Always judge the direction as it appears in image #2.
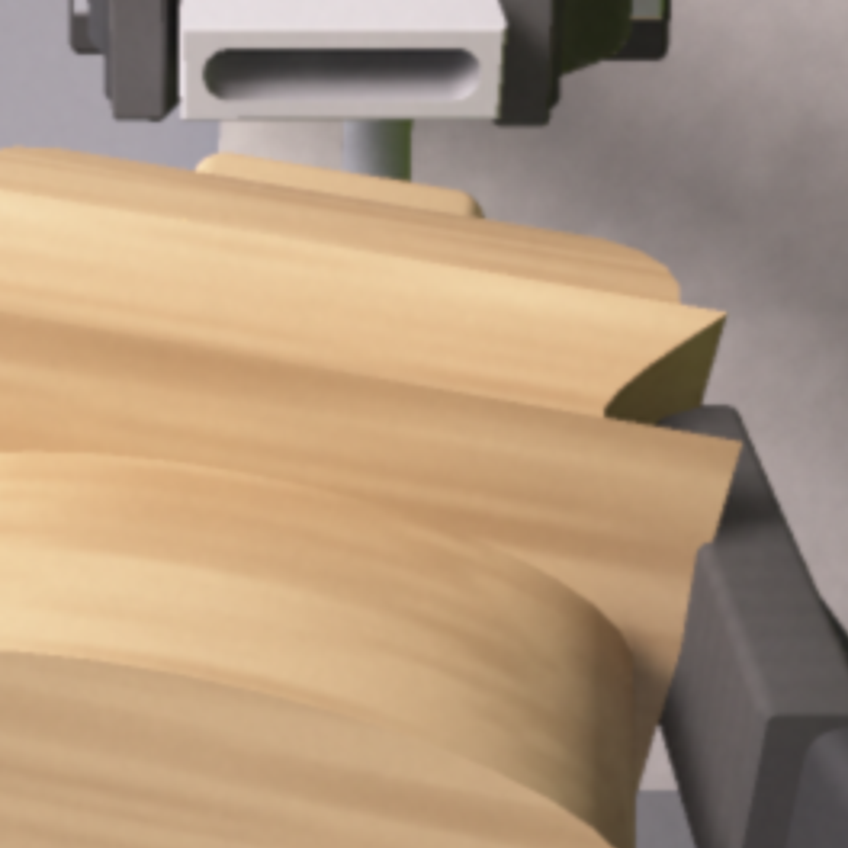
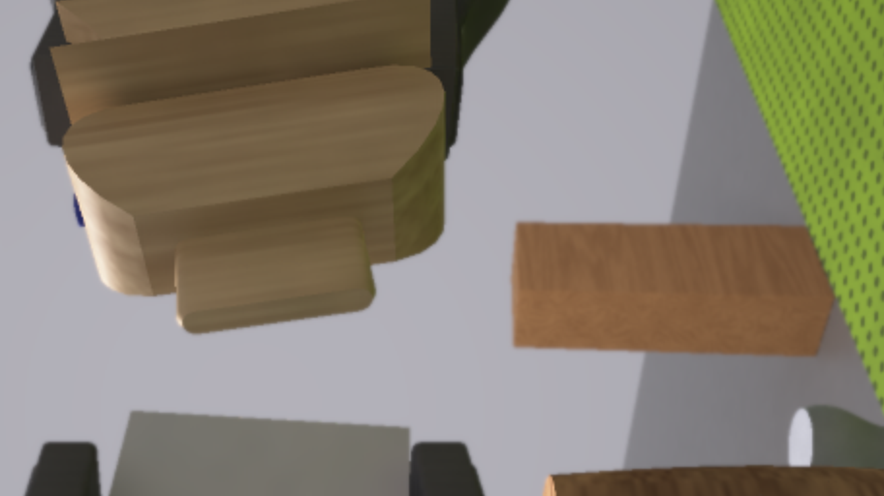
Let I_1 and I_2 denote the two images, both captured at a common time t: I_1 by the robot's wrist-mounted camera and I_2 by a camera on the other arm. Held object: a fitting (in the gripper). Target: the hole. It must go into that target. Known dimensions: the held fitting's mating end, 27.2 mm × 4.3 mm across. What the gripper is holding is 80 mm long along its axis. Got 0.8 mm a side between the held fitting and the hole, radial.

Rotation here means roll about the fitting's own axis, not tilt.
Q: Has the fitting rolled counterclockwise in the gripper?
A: Yes
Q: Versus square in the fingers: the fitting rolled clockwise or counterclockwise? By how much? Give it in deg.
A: Counterclockwise, 6°
